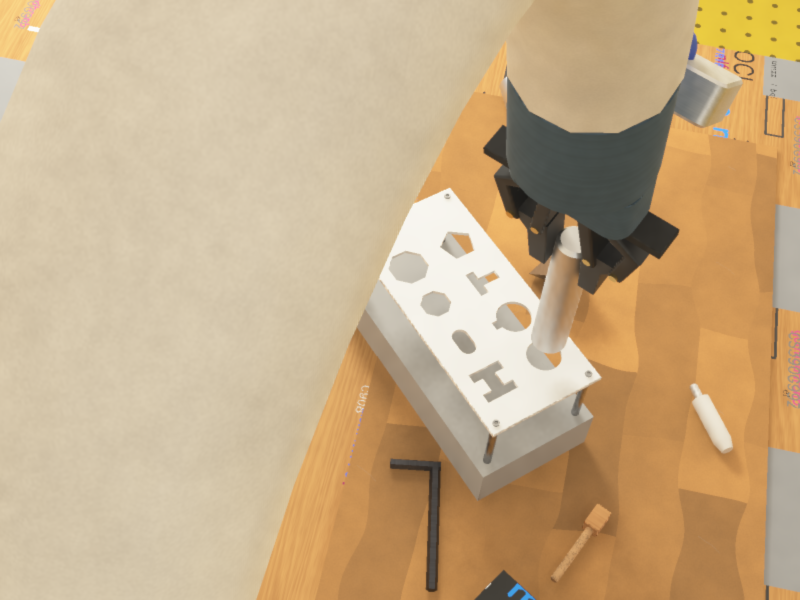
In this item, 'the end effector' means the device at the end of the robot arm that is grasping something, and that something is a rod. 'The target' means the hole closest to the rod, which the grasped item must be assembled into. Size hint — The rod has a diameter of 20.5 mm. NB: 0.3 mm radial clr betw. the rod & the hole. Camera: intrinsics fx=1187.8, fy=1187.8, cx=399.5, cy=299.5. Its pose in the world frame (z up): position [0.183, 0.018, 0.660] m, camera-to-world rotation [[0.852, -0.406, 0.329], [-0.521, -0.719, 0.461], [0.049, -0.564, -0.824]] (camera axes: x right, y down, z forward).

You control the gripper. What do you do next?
It's lined up and straight, so guide it straight in.
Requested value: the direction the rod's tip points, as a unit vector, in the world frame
[0.00, 0.00, -1.00]
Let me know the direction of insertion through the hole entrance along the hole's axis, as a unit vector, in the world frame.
[0.00, 0.00, -1.00]
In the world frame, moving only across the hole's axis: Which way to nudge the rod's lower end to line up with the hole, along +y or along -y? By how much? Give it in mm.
0.0 mm
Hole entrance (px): x=544, y=355
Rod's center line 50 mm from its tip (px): x=562, y=290
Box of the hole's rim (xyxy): [526, 339, 561, 370]
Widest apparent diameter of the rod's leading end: 29 px
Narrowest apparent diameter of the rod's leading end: 24 px
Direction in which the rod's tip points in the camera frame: [-0.05, 0.56, 0.82]
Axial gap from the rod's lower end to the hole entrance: 16.1 mm
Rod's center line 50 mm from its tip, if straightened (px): x=562, y=290
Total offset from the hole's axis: 0.0 mm
